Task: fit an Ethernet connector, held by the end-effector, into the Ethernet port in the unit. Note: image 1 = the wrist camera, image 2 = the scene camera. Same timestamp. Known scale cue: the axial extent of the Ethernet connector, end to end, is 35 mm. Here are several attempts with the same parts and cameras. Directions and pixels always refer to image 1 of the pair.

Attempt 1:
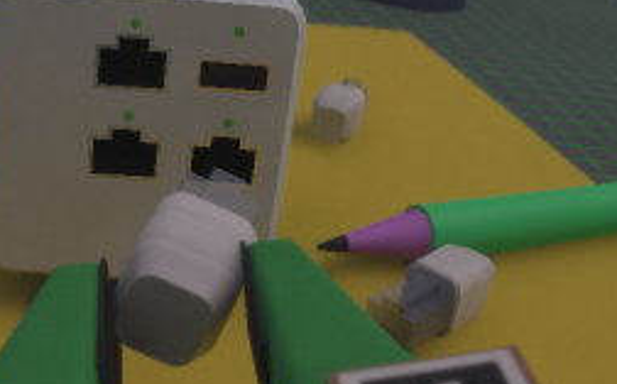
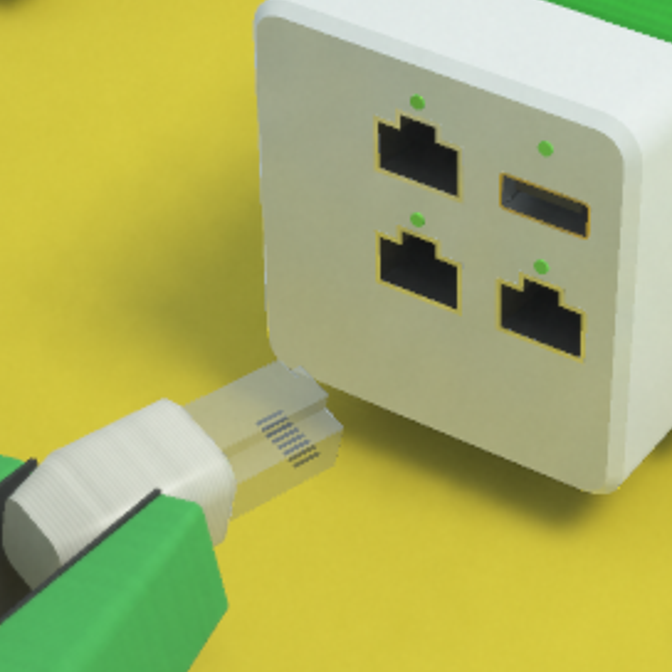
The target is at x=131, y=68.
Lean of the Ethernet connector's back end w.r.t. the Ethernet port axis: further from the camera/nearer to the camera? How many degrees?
Nearer, 4°
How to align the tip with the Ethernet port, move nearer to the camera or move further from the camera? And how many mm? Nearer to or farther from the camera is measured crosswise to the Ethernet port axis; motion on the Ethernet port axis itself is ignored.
Nearer, 9.6 mm
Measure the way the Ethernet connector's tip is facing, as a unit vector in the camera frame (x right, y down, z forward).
[0.22, -0.39, 0.89]

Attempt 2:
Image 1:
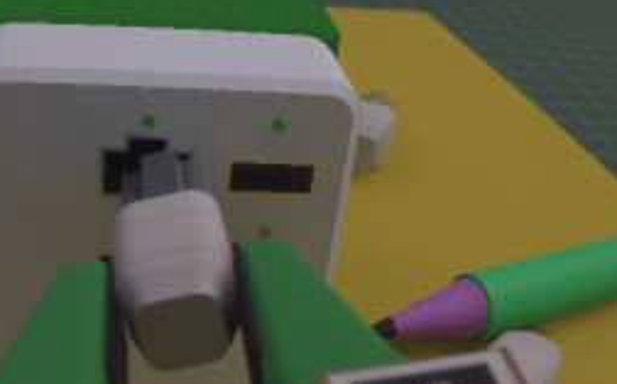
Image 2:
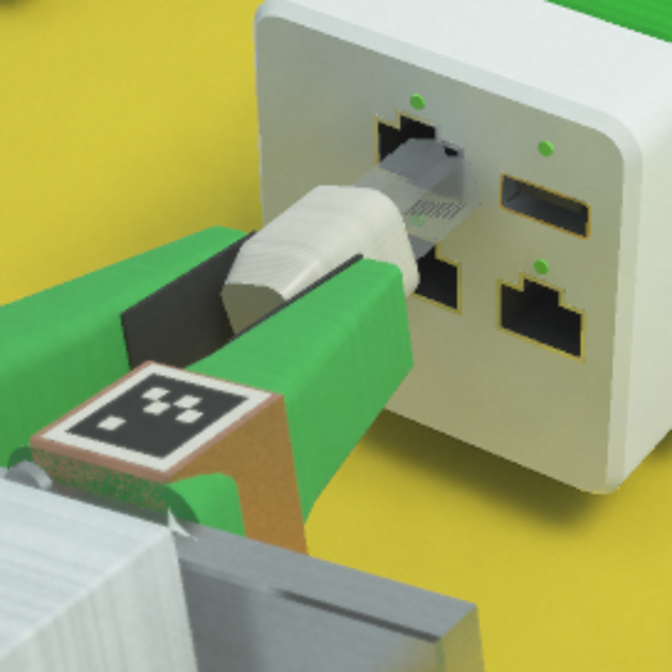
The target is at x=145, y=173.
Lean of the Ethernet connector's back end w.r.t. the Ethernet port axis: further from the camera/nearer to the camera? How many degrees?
Further, 2°
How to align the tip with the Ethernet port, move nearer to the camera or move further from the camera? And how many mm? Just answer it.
Nearer, 1.9 mm
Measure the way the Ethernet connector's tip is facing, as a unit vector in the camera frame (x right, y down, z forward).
[-0.06, -0.52, 0.85]
